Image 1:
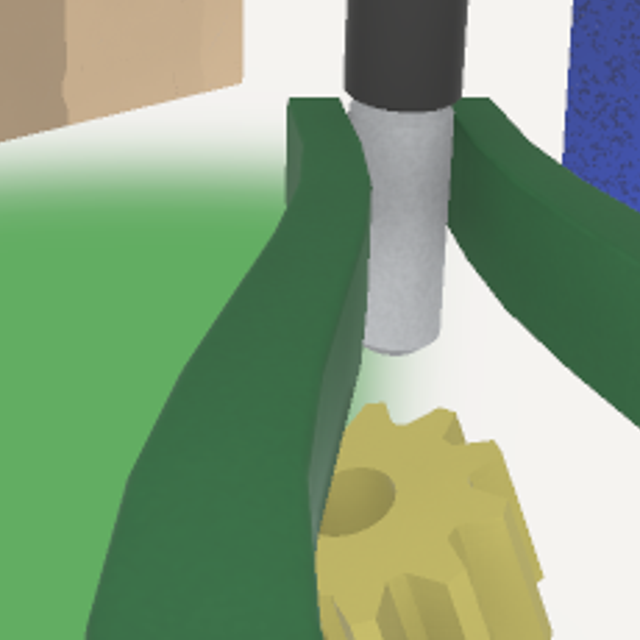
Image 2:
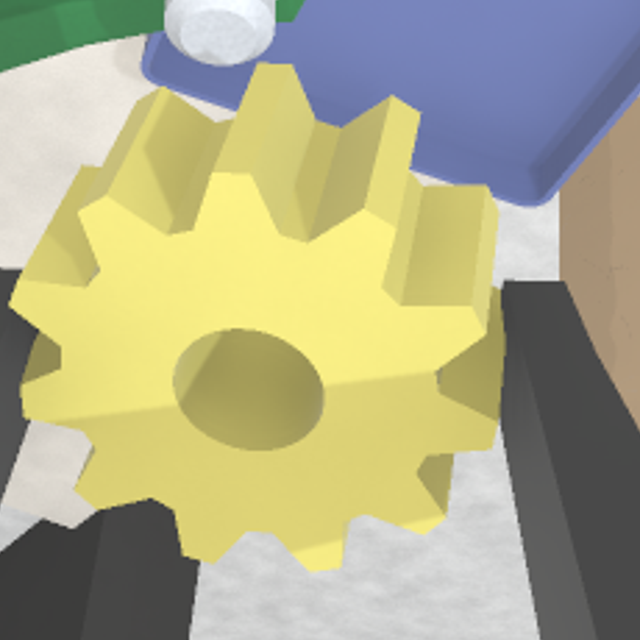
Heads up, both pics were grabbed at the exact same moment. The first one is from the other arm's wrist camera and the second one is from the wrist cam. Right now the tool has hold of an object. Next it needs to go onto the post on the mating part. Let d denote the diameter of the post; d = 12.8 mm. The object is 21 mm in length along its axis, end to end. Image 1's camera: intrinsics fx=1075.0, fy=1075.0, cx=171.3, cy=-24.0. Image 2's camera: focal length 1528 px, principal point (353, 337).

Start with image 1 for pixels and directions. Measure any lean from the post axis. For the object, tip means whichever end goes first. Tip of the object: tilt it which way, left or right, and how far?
20° to the right
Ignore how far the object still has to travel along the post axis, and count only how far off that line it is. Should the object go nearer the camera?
Yes
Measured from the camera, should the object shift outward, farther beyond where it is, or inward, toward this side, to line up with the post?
Inward
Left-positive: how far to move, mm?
-5 mm
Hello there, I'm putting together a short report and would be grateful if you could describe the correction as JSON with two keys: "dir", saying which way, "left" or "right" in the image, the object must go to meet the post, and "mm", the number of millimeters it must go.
{"dir": "right", "mm": 5}
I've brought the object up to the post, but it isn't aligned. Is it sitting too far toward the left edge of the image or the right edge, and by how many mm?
The left edge, 5 mm
